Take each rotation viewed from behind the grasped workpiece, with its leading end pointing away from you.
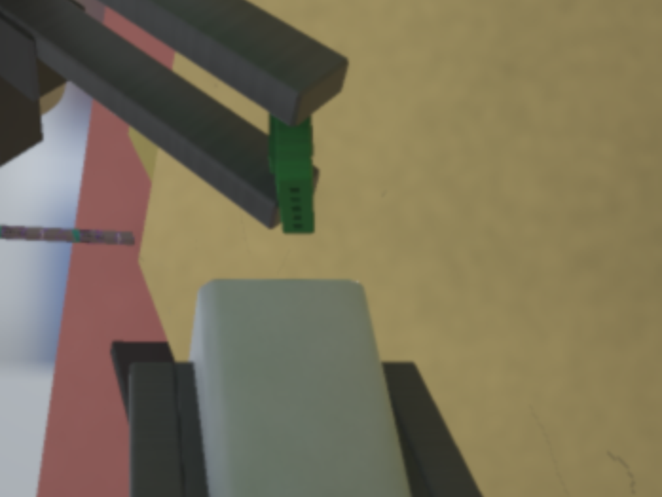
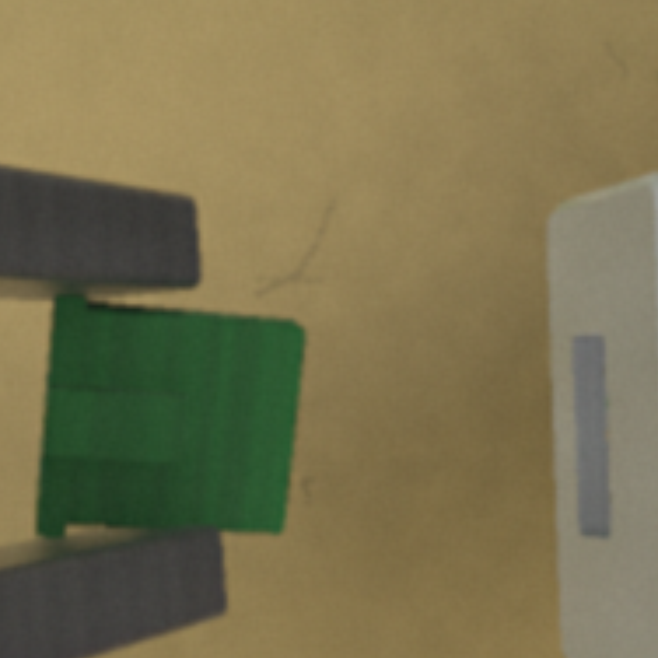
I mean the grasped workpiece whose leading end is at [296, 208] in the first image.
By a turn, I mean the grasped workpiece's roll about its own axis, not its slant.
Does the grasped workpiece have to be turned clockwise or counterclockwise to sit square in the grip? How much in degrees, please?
11.9° counterclockwise

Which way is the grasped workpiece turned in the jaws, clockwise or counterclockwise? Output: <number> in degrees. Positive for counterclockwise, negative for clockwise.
-11.9
